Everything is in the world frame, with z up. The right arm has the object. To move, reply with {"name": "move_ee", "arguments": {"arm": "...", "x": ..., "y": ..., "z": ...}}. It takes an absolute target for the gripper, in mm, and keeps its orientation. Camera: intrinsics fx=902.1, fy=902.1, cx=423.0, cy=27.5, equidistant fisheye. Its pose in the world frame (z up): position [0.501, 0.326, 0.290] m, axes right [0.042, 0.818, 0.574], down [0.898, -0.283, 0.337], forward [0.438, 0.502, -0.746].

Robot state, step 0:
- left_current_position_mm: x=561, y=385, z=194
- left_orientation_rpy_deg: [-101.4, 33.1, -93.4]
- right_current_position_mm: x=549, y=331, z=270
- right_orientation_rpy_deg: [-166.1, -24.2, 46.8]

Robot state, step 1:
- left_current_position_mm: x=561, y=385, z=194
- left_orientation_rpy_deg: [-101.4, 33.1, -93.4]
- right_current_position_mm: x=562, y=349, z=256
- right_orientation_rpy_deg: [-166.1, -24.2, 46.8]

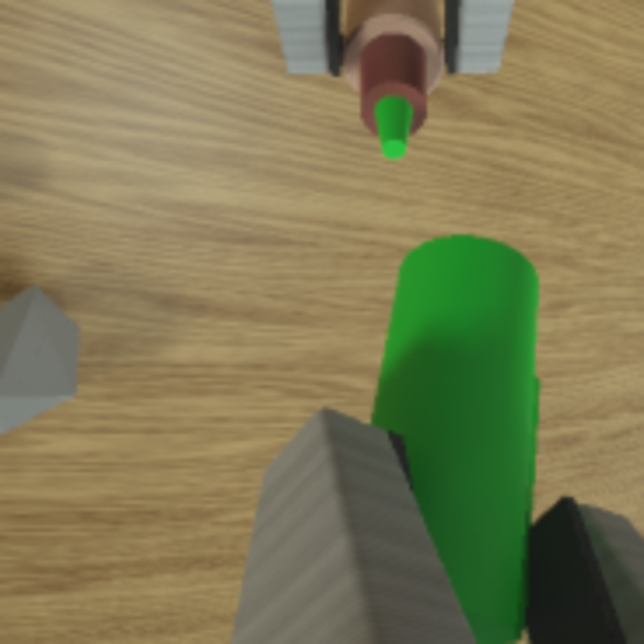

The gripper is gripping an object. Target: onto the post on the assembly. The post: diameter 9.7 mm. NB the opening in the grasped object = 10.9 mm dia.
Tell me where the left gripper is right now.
x=561, y=385, z=194

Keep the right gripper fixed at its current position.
{"name": "move_ee", "arguments": {"arm": "right", "x": 562, "y": 349, "z": 256}}

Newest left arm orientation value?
[-101.4, 33.1, -93.4]

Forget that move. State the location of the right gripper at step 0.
x=549, y=331, z=270
